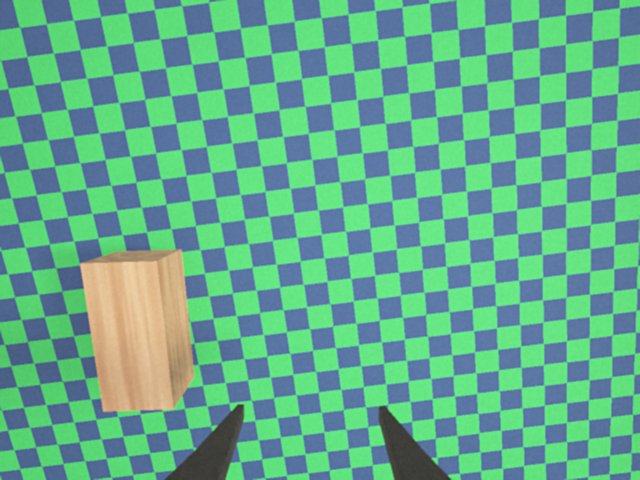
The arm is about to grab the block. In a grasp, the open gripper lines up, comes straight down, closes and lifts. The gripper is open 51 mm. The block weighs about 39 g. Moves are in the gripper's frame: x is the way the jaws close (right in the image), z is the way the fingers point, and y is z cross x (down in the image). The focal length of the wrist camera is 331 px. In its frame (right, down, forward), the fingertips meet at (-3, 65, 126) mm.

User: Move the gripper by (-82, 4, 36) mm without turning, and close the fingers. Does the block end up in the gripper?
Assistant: Yes

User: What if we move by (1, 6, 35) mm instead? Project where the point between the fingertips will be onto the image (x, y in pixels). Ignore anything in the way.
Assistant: (313, 373)

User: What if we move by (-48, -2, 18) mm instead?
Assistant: (201, 378)
